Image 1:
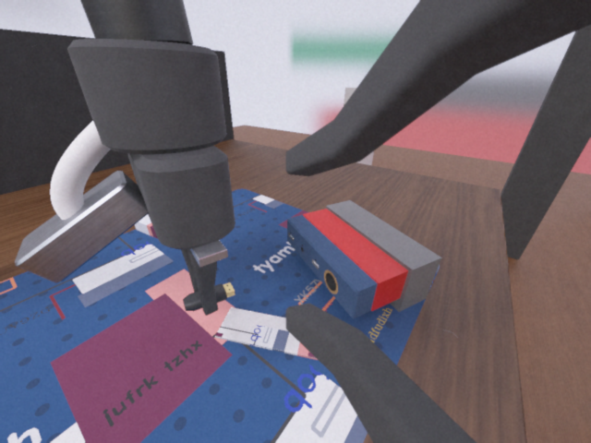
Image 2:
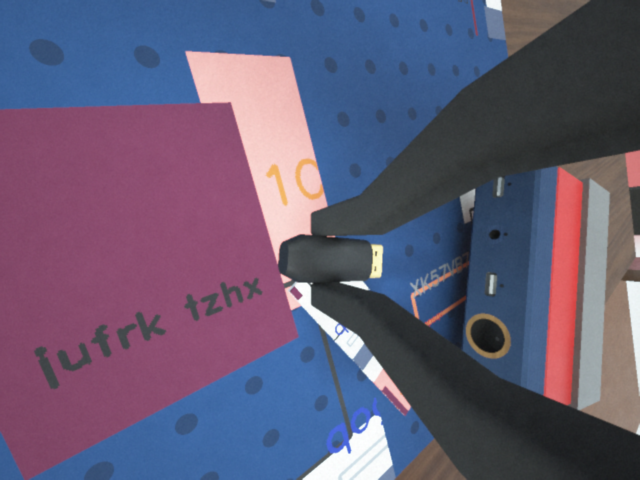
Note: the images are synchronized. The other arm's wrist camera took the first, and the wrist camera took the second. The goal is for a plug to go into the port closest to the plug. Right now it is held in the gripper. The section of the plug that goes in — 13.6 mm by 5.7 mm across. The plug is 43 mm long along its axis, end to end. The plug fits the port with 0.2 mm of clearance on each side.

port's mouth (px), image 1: (315, 264)
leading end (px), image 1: (232, 288)
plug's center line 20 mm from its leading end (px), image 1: (210, 295)
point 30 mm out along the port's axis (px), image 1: (290, 272)
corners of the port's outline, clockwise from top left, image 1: (312, 258), (318, 266), (318, 270), (311, 262)
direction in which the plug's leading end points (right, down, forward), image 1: [0.85, -0.20, 0.49]
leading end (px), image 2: (377, 260)
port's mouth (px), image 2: (490, 284)
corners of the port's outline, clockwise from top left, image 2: (486, 271), (497, 272), (495, 297), (484, 295)
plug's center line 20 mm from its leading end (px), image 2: (338, 259)
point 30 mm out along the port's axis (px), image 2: (459, 280)
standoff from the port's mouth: 88.0 mm
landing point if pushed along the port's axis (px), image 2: (491, 276)
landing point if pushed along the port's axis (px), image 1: (313, 262)

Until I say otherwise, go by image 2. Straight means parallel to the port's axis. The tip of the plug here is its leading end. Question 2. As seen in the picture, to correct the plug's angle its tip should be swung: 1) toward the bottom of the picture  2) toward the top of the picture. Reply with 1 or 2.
1

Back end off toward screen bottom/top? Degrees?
Toward screen bottom, 4°

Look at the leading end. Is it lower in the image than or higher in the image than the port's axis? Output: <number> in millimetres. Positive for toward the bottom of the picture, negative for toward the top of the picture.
-4.3

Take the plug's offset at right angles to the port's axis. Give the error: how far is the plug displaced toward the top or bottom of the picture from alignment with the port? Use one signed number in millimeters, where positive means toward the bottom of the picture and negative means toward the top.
-4.3 mm

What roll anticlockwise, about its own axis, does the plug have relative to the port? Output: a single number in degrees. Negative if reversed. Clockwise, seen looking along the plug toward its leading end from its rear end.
0

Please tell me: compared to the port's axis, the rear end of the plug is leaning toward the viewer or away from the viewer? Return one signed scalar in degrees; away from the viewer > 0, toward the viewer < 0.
-4
